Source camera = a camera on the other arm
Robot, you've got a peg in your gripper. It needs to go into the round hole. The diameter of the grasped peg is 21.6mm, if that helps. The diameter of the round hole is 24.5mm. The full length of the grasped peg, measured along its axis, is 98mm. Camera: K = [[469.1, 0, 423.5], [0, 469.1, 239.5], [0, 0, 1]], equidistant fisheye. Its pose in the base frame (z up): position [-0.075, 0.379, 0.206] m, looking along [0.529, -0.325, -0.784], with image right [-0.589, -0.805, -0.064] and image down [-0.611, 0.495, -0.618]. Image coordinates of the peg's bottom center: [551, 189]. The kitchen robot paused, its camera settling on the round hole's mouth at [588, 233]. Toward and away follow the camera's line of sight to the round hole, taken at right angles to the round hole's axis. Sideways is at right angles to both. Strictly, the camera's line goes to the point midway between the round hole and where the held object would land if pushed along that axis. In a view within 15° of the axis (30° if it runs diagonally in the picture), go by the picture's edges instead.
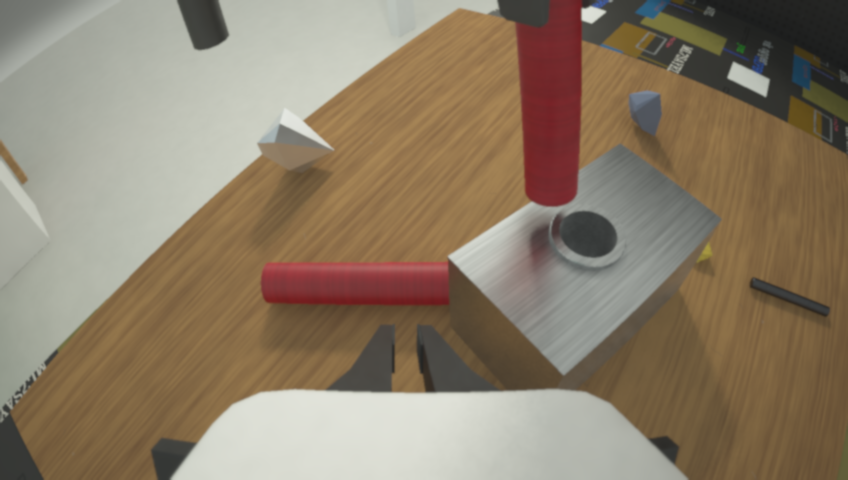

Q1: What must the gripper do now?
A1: Swing the peg's rear end 8° right and 4° toward the camera, pivoting on its bottom. Move the peg 19.3 mm right and 8.4 mm toward the camera. Then slide it straight in.

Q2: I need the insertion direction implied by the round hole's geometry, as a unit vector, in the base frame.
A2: [0.00, 0.00, -1.00]

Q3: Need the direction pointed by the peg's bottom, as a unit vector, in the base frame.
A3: [-0.16, -0.01, -0.99]

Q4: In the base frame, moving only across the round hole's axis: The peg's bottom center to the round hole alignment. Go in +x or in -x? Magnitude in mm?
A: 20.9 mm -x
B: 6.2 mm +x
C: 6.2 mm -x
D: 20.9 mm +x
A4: A

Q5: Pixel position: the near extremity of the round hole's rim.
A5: [583, 256]

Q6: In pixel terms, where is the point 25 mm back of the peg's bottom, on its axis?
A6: [551, 137]

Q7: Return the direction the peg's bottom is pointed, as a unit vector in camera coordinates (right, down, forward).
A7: [0.16, 0.70, 0.69]

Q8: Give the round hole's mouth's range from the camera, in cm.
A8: 19.3 cm

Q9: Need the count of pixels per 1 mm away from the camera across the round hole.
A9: 1.9

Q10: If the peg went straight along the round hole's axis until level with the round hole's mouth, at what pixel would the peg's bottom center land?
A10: [547, 206]

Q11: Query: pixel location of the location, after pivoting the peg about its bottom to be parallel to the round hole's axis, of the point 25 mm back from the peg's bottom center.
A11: [559, 141]
